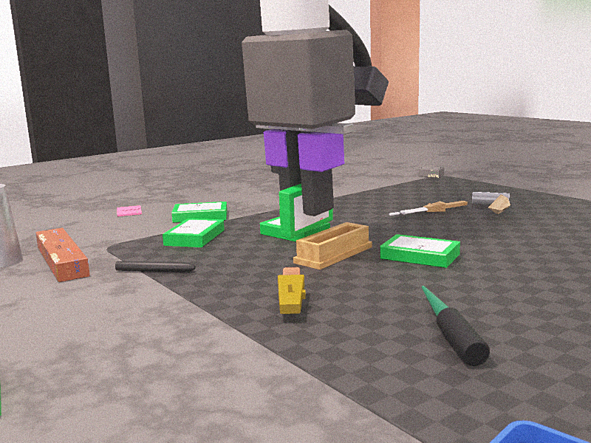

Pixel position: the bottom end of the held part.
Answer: (307, 228)
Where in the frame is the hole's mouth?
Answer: (333, 233)
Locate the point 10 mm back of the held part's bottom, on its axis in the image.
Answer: (307, 216)
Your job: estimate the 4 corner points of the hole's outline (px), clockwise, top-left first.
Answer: (304, 240), (347, 224), (361, 226), (318, 243)
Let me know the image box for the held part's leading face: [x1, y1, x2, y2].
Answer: [282, 218, 331, 238]
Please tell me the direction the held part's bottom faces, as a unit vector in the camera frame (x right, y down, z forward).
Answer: [0.03, 0.94, 0.34]
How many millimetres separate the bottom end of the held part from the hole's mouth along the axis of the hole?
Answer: 2.7 mm
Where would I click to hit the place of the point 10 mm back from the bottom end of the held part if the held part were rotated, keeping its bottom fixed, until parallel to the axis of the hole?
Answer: (307, 216)
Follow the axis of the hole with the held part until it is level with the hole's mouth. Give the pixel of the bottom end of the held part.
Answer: (307, 231)
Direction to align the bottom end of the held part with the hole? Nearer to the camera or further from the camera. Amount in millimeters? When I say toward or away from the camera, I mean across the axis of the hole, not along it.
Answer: Unclear from this view: somewhere between 8.0 mm nearer and 4.0 mm further. I'd look again from closer, or from another side.
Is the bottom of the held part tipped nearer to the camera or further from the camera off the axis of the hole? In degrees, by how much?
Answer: Further, 5 degrees
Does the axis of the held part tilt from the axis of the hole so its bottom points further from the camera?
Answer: Yes
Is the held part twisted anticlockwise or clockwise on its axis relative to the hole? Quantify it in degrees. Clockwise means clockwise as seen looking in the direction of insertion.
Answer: 0 degrees
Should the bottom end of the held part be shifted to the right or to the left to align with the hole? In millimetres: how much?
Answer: Right, 20.3 mm
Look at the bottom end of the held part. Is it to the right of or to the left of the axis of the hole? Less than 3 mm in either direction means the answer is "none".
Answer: Left
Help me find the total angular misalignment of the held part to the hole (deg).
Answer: 5 degrees
